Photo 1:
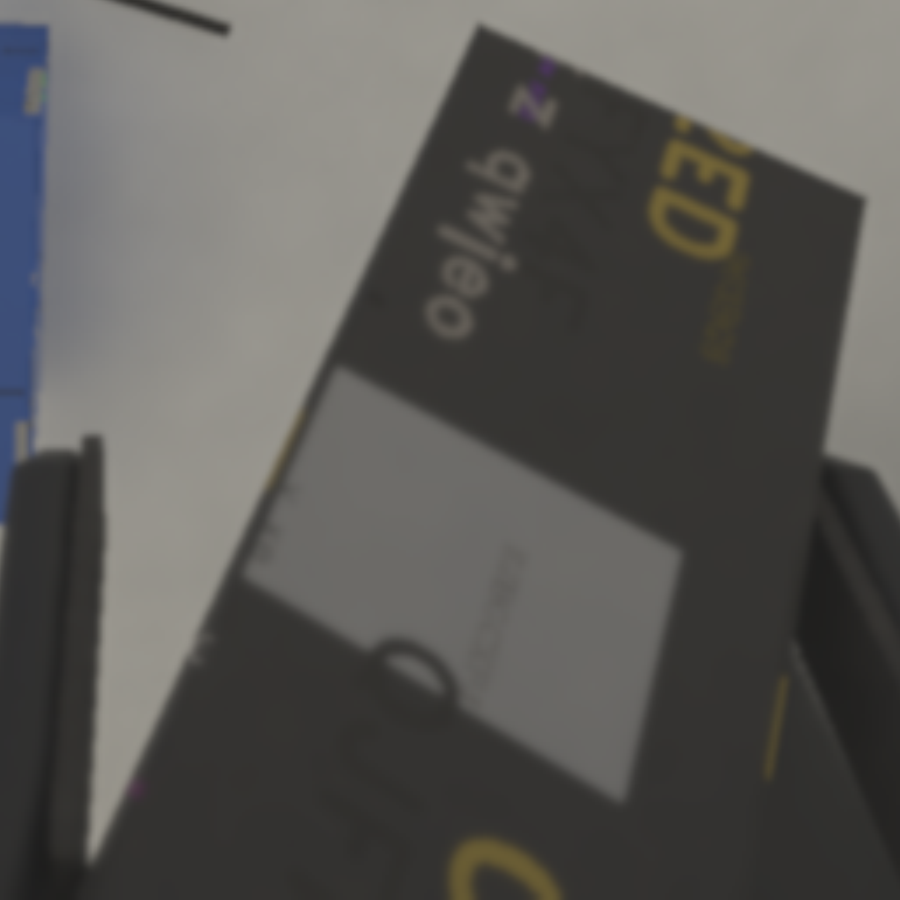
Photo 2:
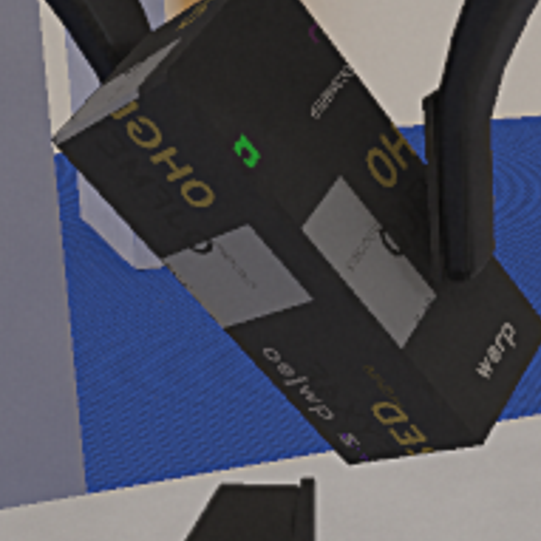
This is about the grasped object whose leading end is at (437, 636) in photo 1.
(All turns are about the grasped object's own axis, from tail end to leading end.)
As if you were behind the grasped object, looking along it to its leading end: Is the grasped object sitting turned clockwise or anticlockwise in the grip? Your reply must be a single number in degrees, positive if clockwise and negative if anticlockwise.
27
